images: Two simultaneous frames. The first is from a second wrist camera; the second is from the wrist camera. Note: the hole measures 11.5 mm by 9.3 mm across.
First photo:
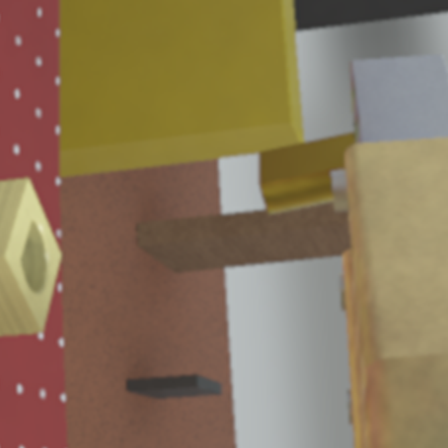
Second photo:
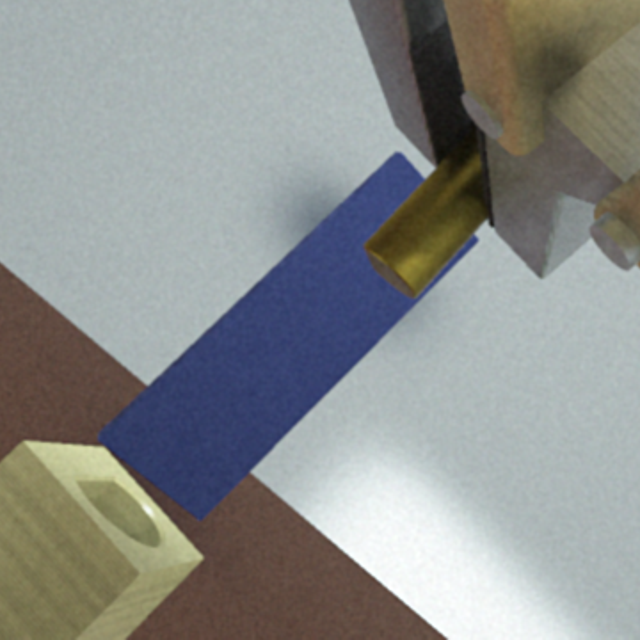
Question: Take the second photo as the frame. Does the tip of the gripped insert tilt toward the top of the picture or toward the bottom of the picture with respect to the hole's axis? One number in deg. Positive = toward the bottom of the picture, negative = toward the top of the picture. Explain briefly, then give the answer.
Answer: Tip at (384, 271)
10 mm back along its center line: (439, 212)
If it were straight, that would be at (442, 214)
The difference has a component of 3.7 px toward the top of the picture
At about 8.06 px/mm, that's 3.7 / 8.06 = 0.5 mm
Its rear end leans asin(0.5 / 10) = 3° that way, so its tip points toward the bottom of the picture
Answer: +3

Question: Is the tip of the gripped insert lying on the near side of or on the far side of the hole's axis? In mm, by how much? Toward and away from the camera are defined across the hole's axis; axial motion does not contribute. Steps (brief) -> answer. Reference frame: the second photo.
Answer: The second photo: tip at (384, 271), hole at (120, 503)
The first photo: tip at (263, 182), hole at (34, 255)
Let g be the gap along the axis, d the offset away from the second photo's camera, and s the offset downward in the second photo
s ≈ 2.1 mm
In the second photo it looks 37.0 mm out along the axis: 0.96 g + 0.28 d = 37.0
In the first photo it looks -7.6 mm across the axis (down is positive): -0.86 d + 0.51 s = -7.6
Solving: g = 35.6 mm, d = 10.1 mm
Answer: Far side, 10.1 mm

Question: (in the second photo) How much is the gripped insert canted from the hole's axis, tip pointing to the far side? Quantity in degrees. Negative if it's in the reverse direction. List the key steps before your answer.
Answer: If it were straight, the gripped insert would be seen about 94° from end-on
It's seen about 98° from end-on
Its rear end leans 98 - 94 = 4° to the far side, so its tip points to the near side
Answer: -4

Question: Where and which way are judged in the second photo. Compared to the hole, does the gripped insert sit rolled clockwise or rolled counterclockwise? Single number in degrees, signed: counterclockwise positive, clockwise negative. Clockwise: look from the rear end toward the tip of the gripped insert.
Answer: -3

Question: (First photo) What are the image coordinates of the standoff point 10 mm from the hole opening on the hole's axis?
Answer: (95, 249)

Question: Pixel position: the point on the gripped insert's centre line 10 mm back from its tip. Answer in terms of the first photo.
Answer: (326, 168)

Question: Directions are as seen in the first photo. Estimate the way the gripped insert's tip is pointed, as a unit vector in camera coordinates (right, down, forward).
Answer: [-0.97, 0.21, 0.12]

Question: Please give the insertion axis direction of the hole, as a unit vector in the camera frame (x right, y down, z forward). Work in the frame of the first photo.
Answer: [-0.98, 0.12, 0.13]

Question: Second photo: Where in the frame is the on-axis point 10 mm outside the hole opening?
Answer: (196, 429)

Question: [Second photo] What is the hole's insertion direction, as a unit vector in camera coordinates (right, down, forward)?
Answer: [-0.68, 0.69, -0.22]

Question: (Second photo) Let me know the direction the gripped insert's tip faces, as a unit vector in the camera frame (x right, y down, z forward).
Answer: [-0.63, 0.72, -0.30]

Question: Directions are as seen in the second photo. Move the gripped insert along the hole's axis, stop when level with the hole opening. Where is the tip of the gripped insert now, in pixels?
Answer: (155, 497)

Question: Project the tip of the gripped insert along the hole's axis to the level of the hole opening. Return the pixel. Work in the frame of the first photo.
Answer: (46, 206)
